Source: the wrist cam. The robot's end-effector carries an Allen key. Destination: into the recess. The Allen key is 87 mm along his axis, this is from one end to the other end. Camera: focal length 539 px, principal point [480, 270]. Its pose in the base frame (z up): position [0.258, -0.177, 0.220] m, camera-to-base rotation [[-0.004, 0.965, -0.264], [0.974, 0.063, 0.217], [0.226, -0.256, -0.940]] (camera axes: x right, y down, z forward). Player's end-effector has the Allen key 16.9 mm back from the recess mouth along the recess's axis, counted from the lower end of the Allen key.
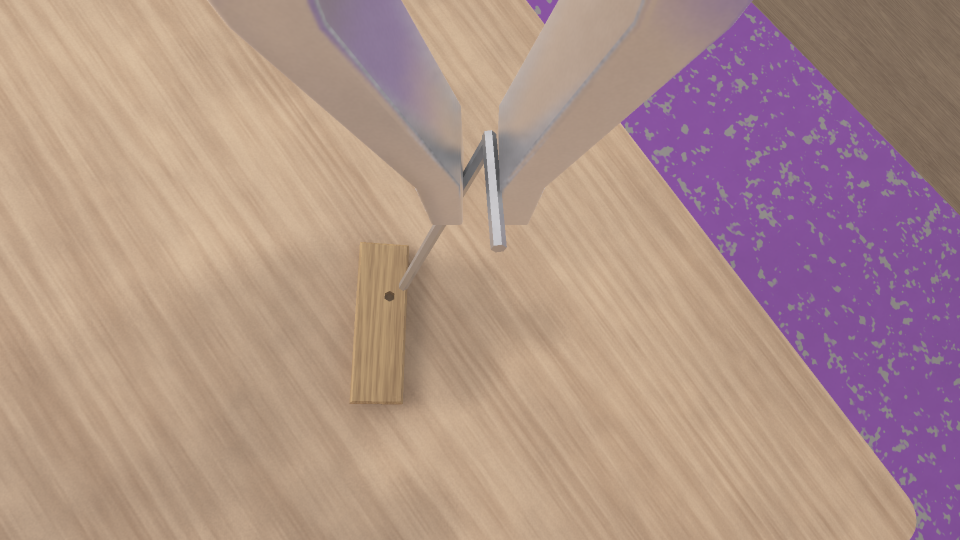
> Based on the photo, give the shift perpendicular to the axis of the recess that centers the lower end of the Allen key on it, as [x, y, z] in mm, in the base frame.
[0.1, -3.7, 0.0]
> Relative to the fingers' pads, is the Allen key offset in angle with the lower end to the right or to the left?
left
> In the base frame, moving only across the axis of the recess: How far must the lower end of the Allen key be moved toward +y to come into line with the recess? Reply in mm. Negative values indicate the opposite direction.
-4
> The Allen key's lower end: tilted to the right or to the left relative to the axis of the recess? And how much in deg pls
left, 9 degrees
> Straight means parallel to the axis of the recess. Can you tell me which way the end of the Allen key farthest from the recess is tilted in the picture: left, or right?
Right
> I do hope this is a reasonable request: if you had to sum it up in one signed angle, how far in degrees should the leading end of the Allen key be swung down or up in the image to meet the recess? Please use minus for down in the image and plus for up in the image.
+12°
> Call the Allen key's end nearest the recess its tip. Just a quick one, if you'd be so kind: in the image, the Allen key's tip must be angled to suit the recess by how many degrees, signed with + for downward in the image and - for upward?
-12°
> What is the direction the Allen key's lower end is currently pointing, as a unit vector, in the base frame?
[0.21, -0.15, -0.97]
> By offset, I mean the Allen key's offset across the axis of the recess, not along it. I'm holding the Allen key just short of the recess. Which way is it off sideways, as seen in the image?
Right.
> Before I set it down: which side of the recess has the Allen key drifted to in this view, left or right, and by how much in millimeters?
Right, 4 millimeters
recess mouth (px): [389, 296]
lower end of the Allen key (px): [402, 286]
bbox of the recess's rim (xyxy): [384, 291, 394, 301]
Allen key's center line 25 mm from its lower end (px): [421, 255]
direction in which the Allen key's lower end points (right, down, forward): [-0.36, 0.44, 0.82]
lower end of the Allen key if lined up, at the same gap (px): [392, 286]
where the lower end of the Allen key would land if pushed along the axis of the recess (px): [398, 296]
